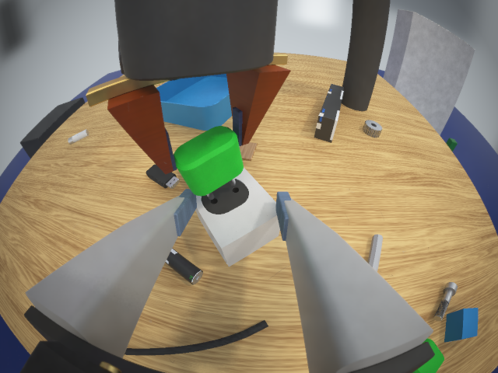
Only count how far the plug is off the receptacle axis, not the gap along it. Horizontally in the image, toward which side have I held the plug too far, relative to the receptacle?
The left.

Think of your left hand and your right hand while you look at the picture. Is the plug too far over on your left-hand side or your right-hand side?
It's too far over on the left-hand side.

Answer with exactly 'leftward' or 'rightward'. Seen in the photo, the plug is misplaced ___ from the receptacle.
leftward

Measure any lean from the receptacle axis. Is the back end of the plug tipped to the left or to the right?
left

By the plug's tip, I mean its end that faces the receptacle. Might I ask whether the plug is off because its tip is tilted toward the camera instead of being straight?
No
